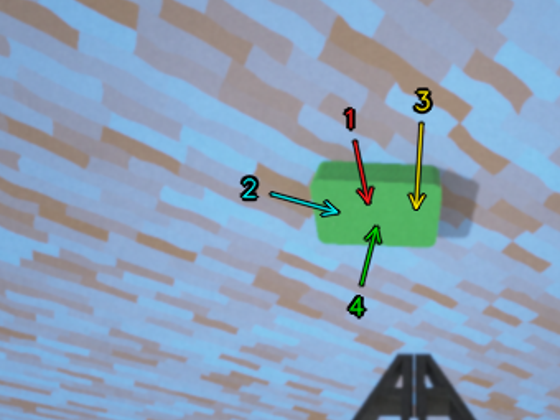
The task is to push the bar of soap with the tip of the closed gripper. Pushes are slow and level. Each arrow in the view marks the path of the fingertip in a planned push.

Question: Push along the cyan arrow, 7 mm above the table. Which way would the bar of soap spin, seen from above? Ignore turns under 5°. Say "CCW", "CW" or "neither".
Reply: CCW
